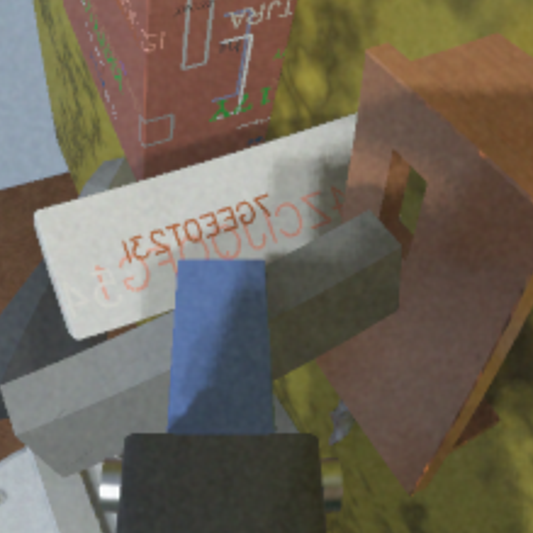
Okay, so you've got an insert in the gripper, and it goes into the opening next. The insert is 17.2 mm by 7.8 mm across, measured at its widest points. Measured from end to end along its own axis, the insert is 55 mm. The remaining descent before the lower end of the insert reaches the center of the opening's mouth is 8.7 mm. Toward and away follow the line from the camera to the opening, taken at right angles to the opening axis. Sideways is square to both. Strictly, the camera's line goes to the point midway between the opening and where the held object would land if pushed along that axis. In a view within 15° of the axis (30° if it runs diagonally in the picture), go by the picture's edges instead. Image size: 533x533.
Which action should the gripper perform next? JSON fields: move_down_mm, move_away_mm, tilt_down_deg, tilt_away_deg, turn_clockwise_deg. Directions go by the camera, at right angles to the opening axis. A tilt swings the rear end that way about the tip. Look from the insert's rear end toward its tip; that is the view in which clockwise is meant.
{"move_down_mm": -6.8, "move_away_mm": 4.4, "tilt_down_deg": -6, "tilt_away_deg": -8, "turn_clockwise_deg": 0}
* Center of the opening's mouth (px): (400, 207)
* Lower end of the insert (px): (384, 262)
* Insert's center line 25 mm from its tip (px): (231, 345)
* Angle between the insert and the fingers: 64.7°
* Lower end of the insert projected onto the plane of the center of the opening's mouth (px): (431, 240)
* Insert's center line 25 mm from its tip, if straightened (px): (228, 327)
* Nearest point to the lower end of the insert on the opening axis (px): (354, 226)
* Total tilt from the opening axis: 10.3°
